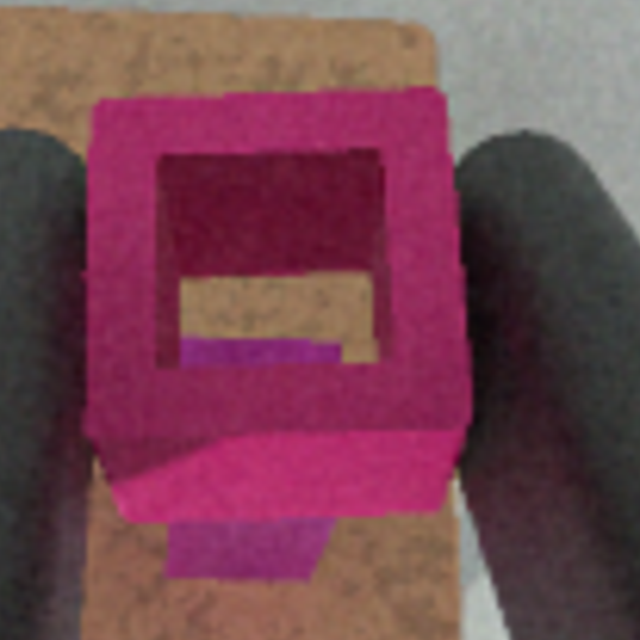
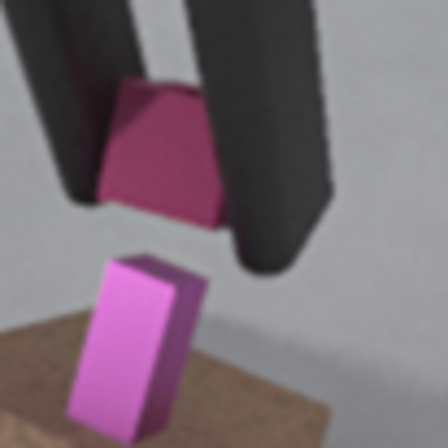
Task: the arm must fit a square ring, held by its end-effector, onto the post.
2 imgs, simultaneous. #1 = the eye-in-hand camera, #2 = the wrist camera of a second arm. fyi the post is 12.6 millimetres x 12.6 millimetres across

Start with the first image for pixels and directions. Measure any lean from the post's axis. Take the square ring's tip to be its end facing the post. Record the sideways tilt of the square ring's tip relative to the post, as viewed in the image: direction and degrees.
Right, 5°

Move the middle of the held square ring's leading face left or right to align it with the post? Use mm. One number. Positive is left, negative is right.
0.7

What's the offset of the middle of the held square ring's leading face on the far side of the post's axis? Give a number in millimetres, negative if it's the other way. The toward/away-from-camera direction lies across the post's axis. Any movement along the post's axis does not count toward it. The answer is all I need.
0.7

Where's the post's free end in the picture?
(257, 418)

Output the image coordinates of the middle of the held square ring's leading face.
(278, 365)

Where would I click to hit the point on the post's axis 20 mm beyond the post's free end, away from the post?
(276, 324)

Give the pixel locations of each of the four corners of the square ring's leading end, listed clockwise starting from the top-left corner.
(123, 229), (424, 219), (446, 514), (119, 524)

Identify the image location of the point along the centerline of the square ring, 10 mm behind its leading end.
(275, 313)

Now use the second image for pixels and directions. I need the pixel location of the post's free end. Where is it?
(160, 269)

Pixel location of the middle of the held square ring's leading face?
(183, 210)

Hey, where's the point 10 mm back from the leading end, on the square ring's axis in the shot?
(195, 150)

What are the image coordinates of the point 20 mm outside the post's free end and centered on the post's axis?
(193, 153)

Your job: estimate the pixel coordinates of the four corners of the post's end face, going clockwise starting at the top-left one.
(108, 260), (146, 252), (210, 278), (175, 288)

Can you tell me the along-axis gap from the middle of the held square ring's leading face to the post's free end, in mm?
10.6

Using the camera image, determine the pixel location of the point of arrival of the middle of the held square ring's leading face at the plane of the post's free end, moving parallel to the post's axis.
(166, 271)

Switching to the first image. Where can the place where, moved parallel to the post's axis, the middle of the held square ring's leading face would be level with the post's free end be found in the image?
(267, 412)
